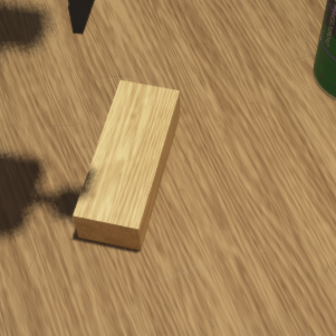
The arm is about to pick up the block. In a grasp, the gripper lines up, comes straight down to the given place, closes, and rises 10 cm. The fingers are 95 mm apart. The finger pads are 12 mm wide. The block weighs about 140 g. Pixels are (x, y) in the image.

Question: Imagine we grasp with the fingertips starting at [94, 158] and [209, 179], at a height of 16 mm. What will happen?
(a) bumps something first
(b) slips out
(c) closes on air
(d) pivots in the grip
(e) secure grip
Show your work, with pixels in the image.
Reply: Way in: clear.
The fingers overlap it by 20 mm from their tips.
Width at the pads: 50 mm
Once gripped, the pads press on it head-on.
Weight: about 140 g
Center of mass: [130, 162], 2 mm horizontally from the middle of where it's gripped
The pads can hold that.
Answer: e
